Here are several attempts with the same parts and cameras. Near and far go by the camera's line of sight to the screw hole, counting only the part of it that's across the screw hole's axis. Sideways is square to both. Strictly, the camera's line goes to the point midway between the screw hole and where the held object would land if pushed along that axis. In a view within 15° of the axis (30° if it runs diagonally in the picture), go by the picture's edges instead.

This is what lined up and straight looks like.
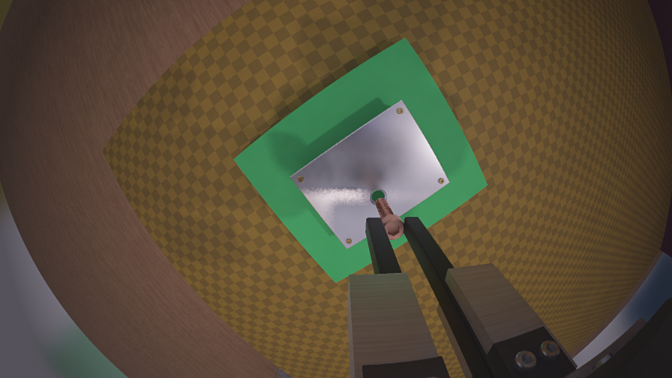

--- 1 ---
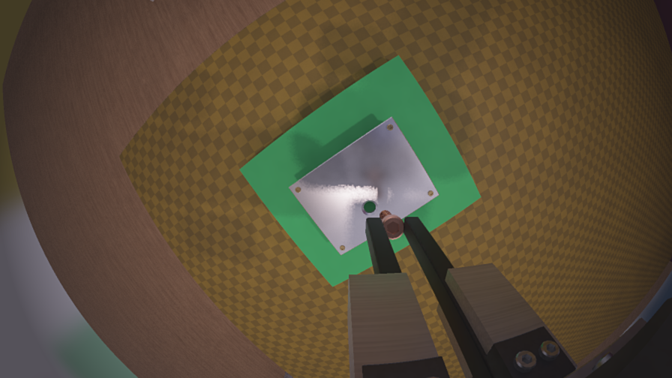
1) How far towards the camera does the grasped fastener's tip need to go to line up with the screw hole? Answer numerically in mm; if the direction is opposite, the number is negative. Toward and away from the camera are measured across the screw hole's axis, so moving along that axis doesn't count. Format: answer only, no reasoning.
-0.3
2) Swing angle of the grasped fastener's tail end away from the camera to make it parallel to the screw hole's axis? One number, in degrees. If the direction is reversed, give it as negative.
12
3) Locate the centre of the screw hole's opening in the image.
(369, 208)

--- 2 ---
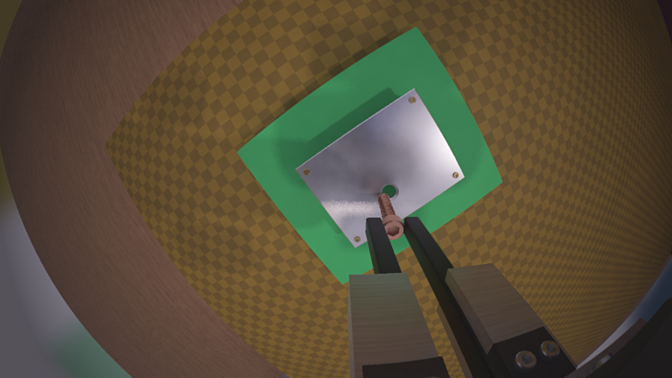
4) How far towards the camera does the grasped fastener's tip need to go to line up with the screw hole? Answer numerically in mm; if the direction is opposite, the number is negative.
1.5
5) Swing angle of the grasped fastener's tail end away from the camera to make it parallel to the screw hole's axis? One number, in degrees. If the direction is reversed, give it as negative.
-5
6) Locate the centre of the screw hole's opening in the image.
(389, 192)

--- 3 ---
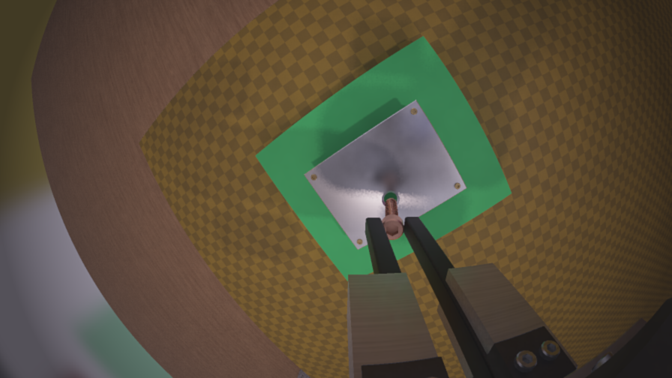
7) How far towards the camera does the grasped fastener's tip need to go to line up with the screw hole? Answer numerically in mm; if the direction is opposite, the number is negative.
0.2
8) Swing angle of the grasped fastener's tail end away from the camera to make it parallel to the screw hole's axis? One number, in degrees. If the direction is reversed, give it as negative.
0
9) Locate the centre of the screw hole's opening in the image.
(390, 199)

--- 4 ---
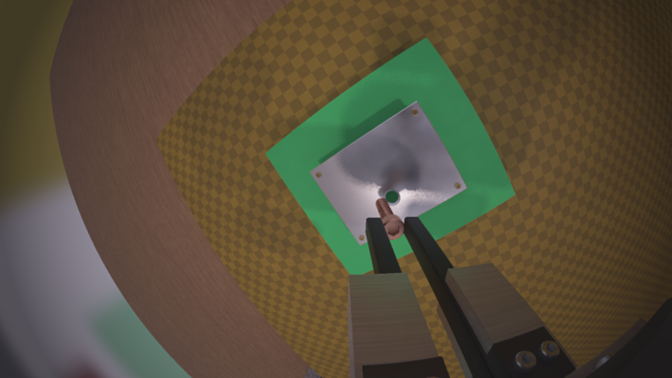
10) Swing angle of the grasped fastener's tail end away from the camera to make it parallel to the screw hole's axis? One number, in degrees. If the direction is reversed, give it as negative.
2
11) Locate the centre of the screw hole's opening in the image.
(391, 197)
